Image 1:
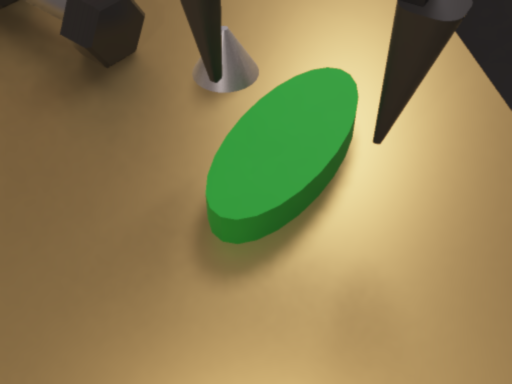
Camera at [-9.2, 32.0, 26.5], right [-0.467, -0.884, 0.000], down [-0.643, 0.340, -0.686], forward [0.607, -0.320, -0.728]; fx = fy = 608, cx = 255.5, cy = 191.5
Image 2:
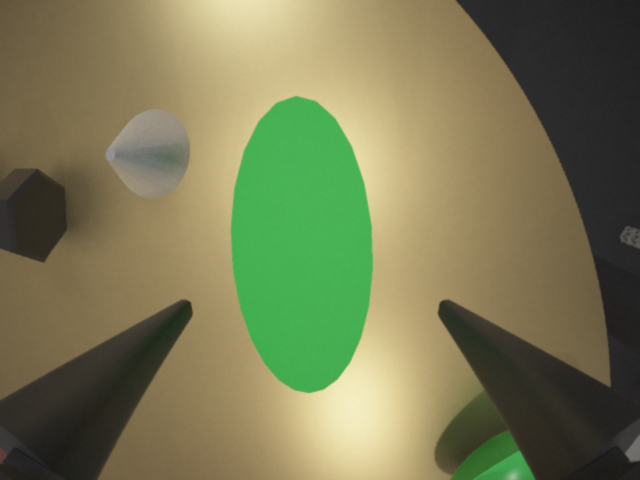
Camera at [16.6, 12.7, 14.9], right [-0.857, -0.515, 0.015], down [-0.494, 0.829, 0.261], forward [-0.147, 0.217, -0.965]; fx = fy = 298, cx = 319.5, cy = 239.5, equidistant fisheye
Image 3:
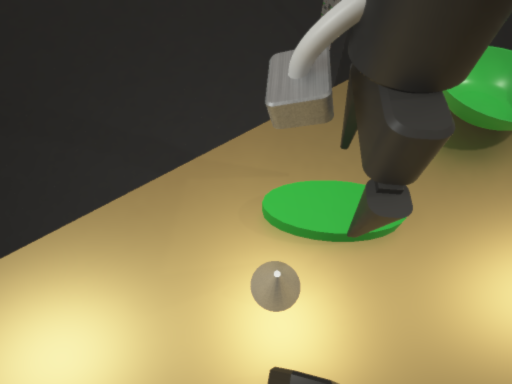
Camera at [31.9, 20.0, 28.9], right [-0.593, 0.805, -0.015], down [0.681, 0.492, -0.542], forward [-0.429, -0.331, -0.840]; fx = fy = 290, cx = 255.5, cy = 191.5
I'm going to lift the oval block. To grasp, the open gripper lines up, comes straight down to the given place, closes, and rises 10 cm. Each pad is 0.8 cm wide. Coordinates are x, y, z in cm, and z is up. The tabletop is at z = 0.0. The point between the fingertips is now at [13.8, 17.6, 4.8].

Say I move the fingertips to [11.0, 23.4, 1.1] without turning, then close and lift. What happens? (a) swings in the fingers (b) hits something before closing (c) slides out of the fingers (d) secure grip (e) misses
c

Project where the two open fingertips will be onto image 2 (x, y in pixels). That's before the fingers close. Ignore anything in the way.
[224, 371] and [389, 372]

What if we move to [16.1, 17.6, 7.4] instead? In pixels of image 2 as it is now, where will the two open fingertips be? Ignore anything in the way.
[110, 306] and [414, 316]

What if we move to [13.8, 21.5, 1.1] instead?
[193, 327] and [370, 332]

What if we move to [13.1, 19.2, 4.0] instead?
[198, 334] and [420, 334]

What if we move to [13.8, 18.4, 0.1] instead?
[217, 279] and [398, 280]

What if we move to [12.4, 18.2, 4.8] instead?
[214, 333] and [451, 330]

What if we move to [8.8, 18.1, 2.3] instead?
[295, 340] and [477, 330]

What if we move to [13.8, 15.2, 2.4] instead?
[230, 243] and [448, 243]
